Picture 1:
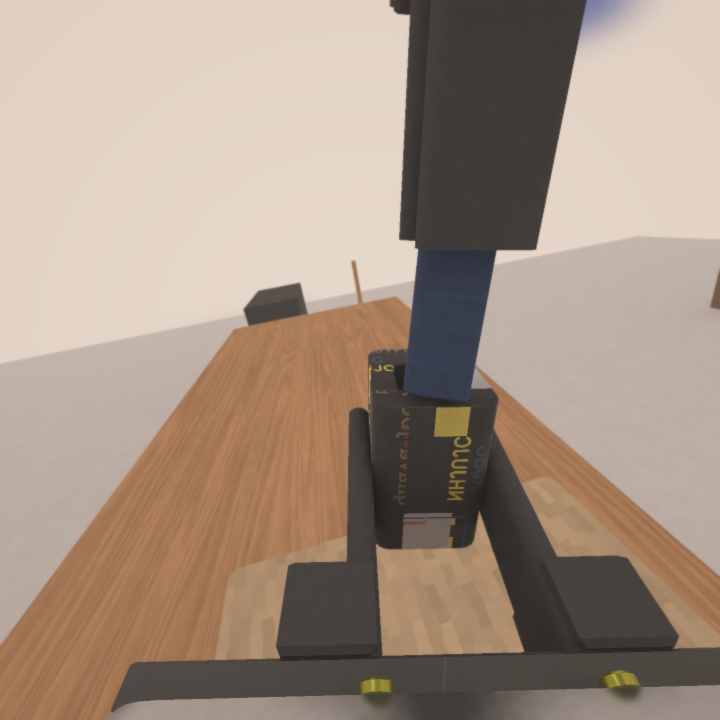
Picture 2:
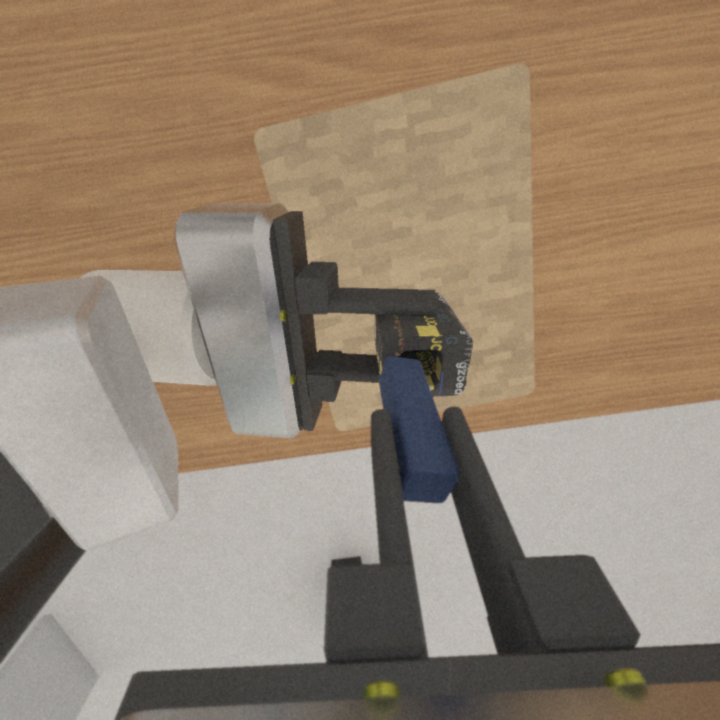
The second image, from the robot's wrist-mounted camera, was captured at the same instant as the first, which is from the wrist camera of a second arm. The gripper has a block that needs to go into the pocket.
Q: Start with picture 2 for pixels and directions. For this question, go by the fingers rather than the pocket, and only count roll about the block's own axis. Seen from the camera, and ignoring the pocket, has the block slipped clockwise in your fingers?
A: Yes
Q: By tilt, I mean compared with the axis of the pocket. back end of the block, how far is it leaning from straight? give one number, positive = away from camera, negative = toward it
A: +3°
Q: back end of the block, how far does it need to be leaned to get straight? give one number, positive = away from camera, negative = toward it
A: -3°
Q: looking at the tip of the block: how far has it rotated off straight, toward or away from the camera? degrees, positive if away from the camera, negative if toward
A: -3°
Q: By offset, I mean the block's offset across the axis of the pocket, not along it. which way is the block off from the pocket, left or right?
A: left
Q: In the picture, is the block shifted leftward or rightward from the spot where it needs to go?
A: It's shifted leftward.
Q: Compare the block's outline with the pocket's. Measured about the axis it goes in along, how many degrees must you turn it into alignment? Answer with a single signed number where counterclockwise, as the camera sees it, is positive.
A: +12 degrees
